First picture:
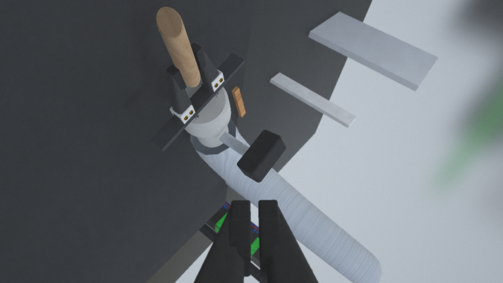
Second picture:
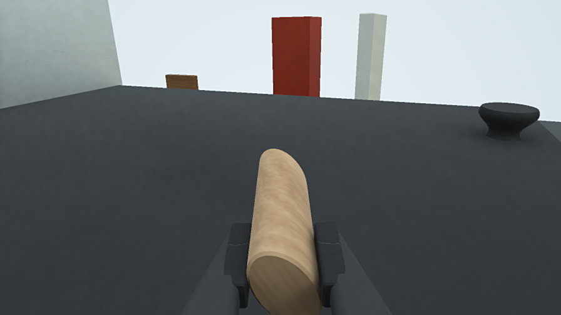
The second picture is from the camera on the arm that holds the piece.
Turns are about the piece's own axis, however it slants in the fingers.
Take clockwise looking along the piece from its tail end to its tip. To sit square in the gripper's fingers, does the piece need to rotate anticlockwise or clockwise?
clockwise
